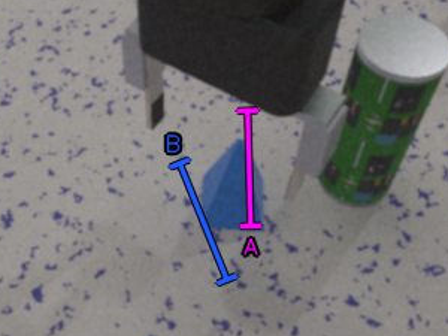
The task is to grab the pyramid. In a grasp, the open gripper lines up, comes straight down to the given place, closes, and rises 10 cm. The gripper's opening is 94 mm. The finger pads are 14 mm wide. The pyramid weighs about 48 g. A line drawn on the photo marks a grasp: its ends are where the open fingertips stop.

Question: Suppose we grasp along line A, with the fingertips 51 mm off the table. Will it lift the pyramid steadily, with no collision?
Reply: Yes
